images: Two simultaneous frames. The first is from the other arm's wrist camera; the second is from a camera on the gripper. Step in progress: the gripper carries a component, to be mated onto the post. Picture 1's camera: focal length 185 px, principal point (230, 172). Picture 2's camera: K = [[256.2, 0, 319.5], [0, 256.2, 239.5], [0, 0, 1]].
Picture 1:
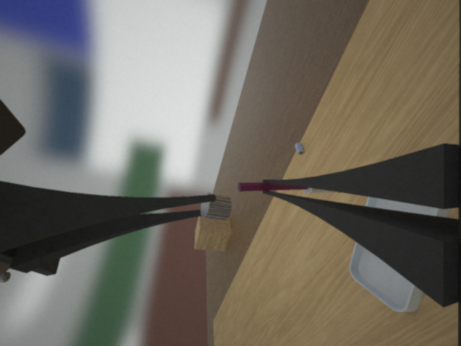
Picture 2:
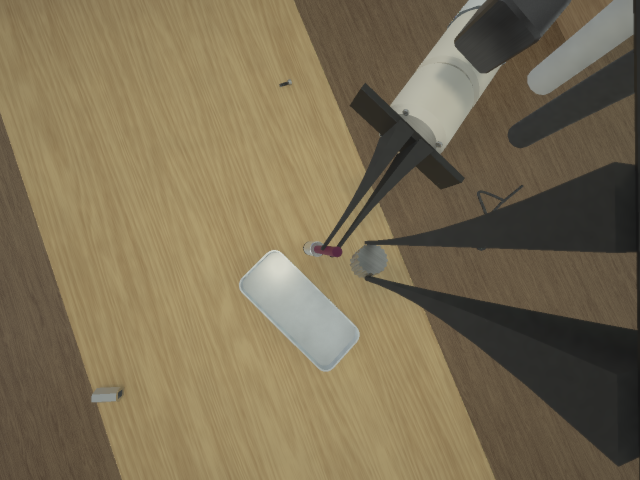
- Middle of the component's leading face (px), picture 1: (226, 208)
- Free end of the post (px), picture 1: (239, 187)
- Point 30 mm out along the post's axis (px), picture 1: (198, 187)
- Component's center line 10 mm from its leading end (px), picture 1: (213, 206)
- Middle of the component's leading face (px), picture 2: (363, 264)
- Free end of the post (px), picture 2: (337, 251)
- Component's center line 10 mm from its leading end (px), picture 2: (368, 260)
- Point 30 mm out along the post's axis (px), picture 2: (354, 254)
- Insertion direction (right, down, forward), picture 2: [-0.22, 0.01, 0.97]
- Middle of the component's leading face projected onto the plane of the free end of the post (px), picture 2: (357, 263)
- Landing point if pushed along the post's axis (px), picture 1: (240, 207)
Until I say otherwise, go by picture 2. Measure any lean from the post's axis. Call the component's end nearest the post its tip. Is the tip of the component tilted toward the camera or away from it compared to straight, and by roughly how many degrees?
Away from the camera, 7.1°
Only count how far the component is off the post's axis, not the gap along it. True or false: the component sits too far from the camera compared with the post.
True
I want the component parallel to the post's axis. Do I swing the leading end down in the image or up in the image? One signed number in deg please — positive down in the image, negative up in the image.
-15.2
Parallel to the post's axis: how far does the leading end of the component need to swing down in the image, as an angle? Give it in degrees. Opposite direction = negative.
-15.2
